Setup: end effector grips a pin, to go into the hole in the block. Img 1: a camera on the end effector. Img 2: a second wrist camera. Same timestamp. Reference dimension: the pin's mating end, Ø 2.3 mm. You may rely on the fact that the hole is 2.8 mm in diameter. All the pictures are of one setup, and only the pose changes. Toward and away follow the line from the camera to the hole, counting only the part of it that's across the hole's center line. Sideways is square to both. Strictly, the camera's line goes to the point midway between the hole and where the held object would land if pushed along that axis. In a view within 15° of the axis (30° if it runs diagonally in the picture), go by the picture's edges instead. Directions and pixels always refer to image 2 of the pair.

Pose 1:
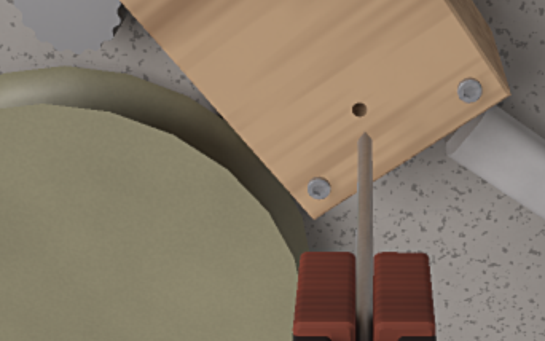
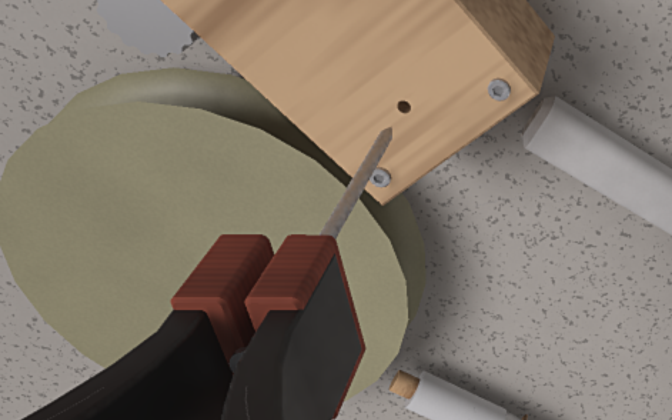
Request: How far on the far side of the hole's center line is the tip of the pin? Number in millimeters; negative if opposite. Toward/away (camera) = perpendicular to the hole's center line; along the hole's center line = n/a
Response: -2
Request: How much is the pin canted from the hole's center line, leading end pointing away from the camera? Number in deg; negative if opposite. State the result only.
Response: 0
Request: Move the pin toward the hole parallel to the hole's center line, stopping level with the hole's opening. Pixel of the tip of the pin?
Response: [407, 98]

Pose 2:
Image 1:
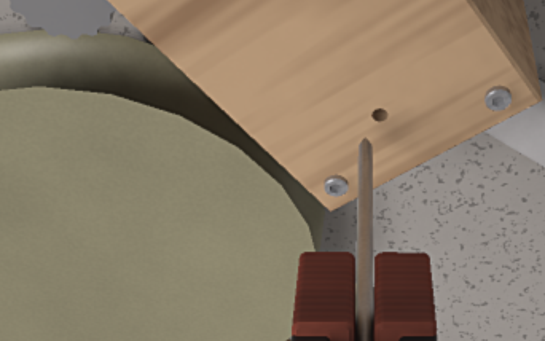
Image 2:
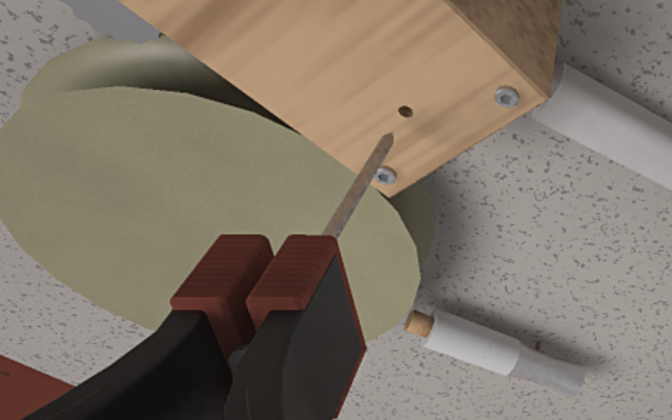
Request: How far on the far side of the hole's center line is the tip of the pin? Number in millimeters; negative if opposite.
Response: +3
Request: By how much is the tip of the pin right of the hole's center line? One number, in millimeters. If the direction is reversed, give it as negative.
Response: -1
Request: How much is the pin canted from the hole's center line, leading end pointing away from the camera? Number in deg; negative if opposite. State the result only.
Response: +14
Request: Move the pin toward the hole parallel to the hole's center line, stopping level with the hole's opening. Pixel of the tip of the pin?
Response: [395, 120]

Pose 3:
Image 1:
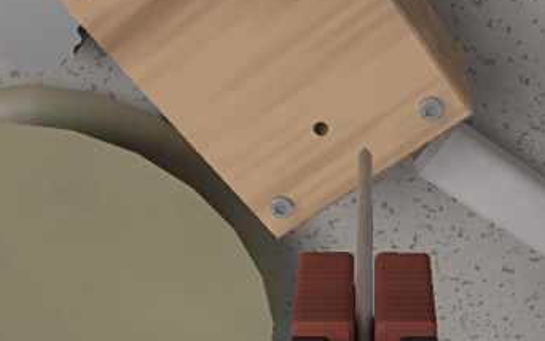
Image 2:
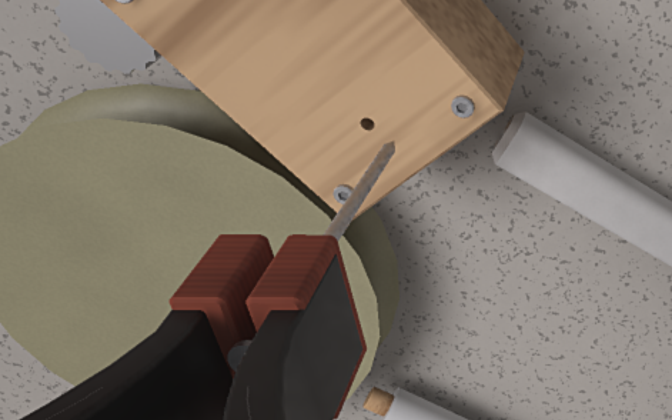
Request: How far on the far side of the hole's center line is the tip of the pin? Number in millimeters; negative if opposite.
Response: -6
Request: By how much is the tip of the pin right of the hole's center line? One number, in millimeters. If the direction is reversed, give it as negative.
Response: +6
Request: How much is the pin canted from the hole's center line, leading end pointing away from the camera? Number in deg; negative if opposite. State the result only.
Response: +2
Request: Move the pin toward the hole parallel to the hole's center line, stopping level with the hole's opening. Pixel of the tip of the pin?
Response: [406, 119]

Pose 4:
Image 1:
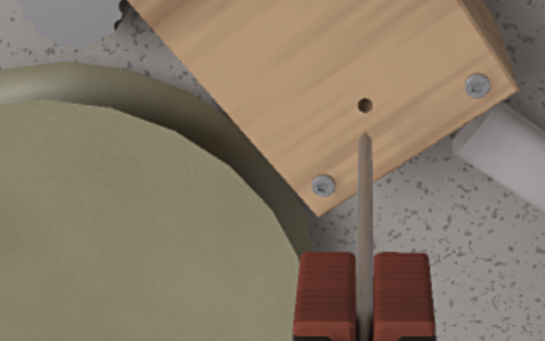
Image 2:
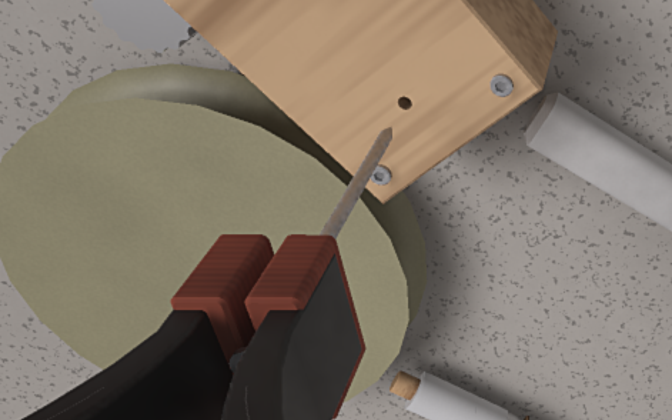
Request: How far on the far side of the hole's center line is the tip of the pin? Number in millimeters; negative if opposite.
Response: 0
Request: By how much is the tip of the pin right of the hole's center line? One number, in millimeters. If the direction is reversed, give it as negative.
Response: 0
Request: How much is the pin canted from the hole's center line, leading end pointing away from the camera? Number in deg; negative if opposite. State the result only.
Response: 0
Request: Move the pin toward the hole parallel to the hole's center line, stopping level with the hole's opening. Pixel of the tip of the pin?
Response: [404, 103]

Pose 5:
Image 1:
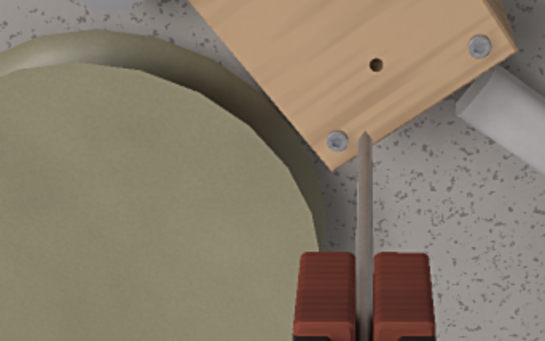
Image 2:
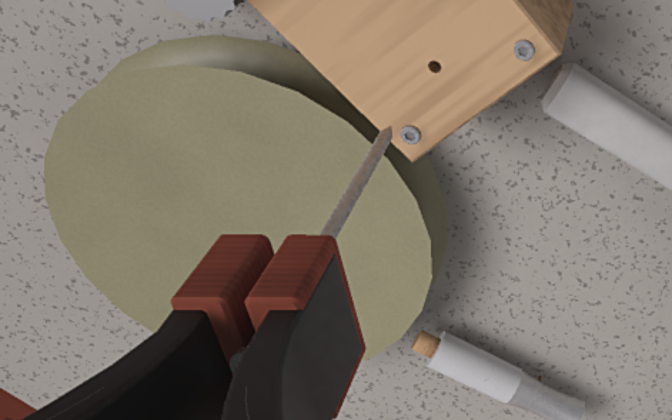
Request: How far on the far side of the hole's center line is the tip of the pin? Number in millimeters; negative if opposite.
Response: +1
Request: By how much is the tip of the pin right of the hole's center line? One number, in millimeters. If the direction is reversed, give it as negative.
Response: -2
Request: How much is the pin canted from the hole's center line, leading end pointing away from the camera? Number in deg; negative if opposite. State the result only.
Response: 0
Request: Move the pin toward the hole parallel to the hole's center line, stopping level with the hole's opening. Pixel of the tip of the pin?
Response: [424, 67]

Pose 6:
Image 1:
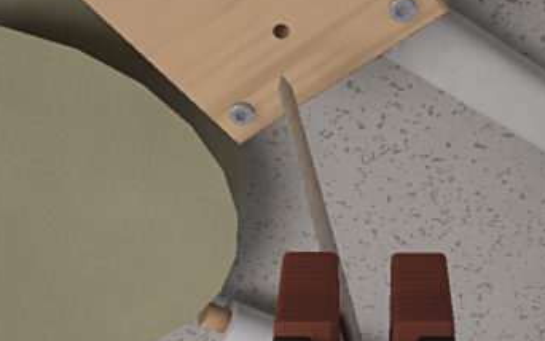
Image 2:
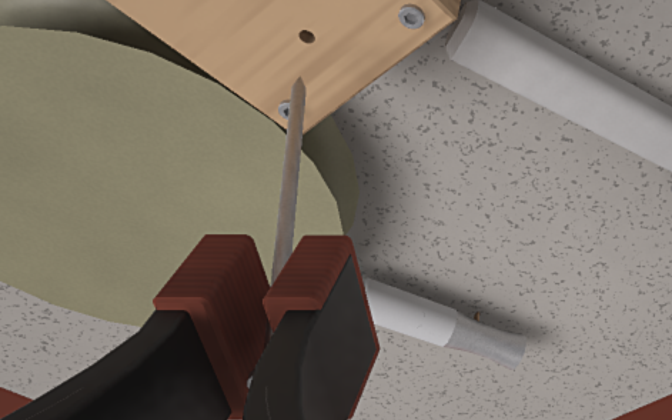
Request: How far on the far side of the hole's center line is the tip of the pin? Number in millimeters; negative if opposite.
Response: +2
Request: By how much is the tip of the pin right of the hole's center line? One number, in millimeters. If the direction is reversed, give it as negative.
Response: +1
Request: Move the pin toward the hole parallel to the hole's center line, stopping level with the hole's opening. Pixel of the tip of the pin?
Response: [310, 48]
